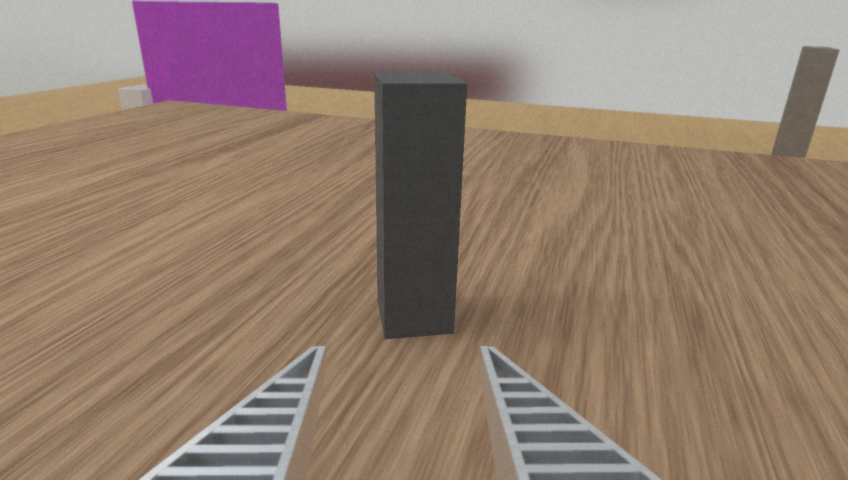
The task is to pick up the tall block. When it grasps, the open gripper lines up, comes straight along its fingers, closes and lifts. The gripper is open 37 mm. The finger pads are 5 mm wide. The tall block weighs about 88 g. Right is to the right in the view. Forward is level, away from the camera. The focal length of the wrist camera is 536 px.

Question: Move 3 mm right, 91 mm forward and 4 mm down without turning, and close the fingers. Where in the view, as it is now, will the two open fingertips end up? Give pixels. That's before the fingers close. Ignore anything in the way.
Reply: [372, 227] and [465, 228]

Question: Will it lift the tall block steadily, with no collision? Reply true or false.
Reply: true
